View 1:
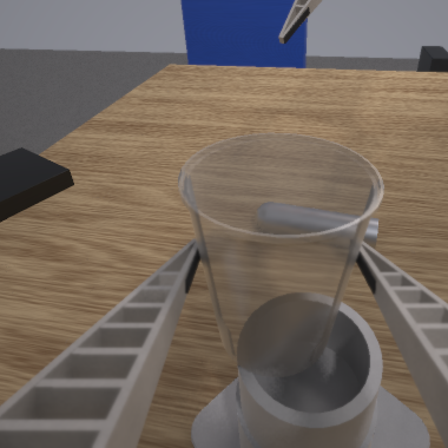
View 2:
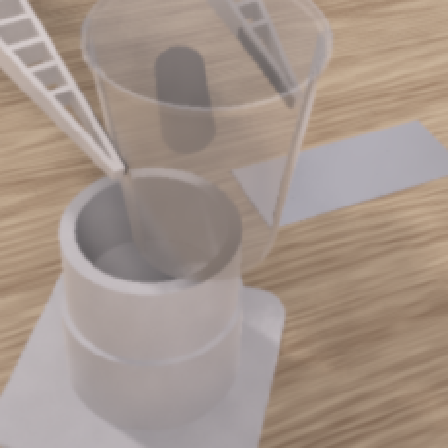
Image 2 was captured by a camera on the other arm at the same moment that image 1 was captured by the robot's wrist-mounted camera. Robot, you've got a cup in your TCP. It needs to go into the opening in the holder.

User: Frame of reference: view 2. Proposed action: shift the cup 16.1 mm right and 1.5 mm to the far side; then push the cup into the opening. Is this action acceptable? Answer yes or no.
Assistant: No. That move goes the wrong way. Tilt the cup's tail end 2° to the far side, pivoting on its tip. Move the cup 16.1 mm left and 1.5 mm to the far side. Then slide it straight in.
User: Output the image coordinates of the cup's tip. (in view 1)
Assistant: [274, 325]
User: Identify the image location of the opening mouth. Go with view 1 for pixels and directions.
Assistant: [308, 348]
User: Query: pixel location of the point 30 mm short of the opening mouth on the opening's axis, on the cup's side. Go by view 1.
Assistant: [311, 294]
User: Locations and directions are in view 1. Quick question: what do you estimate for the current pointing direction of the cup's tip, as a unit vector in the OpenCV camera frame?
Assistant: [-0.02, 0.88, 0.47]
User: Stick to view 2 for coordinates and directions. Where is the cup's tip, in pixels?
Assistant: [204, 226]
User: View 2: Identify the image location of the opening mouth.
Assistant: [151, 226]
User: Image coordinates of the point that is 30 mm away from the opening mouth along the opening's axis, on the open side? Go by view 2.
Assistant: [150, 150]
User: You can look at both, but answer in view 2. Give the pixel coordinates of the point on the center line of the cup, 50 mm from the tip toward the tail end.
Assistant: [206, 96]
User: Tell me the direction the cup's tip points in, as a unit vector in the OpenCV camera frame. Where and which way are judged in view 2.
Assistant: [-0.05, 0.76, 0.65]
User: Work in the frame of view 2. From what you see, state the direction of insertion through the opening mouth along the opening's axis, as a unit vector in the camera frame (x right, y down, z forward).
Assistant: [-0.06, 0.78, 0.62]
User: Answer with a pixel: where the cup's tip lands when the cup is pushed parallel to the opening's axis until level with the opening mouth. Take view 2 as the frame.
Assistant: [204, 229]
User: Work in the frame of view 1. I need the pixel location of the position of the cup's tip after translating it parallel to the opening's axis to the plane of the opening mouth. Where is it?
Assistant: [274, 327]
